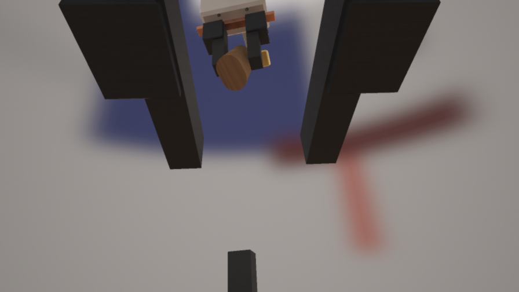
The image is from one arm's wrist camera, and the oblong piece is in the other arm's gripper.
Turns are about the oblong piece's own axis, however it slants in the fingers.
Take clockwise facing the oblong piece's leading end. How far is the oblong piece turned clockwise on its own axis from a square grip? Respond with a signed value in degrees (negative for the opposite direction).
-17
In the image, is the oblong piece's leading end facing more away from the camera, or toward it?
toward
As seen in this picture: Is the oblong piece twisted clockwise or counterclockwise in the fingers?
counterclockwise
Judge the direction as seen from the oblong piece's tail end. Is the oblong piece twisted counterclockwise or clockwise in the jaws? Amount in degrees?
clockwise, 17°
